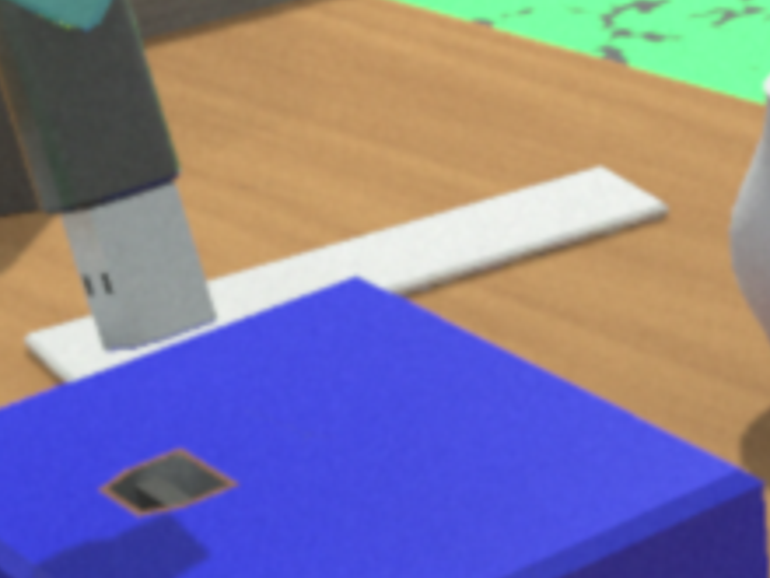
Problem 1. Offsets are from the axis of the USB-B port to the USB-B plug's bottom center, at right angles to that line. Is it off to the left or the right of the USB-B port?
right

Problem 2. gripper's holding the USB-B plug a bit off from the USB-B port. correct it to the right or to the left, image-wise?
to the left

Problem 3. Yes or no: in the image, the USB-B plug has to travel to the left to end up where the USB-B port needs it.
Yes

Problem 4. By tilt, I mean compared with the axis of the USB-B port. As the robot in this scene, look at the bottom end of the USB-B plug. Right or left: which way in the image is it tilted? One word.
right

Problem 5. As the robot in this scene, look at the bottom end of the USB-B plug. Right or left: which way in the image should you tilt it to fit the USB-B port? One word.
left

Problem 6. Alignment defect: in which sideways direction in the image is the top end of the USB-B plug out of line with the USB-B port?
Left

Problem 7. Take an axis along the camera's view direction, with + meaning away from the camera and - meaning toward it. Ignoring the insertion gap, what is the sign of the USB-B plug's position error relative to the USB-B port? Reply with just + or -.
-

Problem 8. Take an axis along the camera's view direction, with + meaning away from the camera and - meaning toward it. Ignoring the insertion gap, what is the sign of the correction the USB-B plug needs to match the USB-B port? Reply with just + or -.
+

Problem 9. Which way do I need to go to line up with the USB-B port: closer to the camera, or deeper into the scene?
Deeper into the scene.

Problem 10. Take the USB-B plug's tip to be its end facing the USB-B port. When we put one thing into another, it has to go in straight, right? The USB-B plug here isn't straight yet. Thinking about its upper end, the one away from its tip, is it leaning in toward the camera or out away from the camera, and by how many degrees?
Out away from the camera, 19 degrees.
